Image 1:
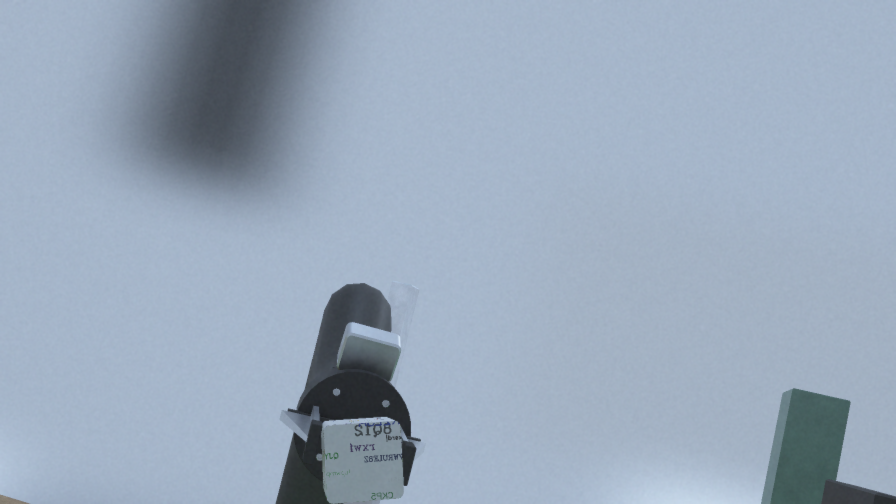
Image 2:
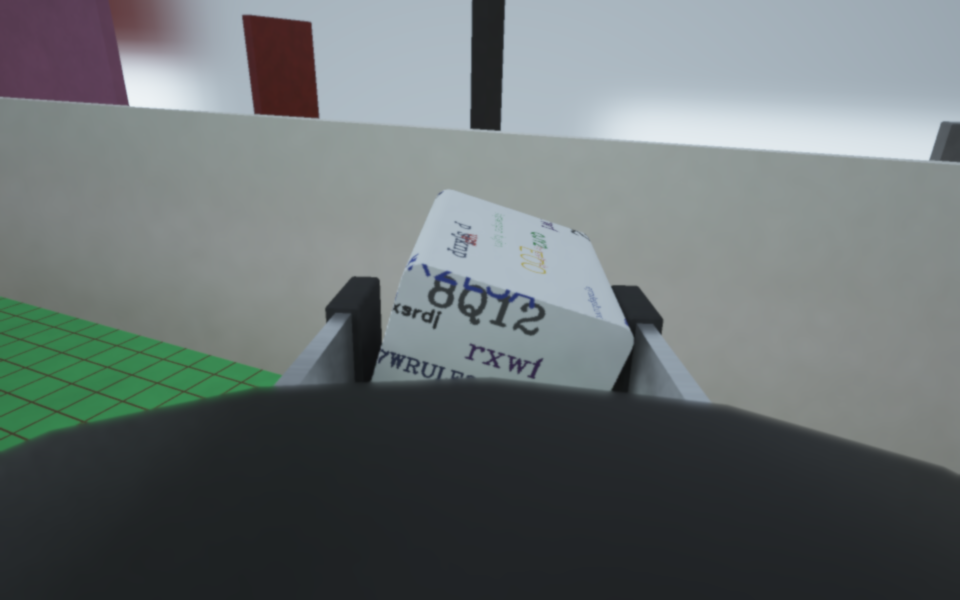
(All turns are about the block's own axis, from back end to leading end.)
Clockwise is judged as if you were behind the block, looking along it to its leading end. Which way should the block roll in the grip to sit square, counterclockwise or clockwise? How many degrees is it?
counterclockwise, 17°
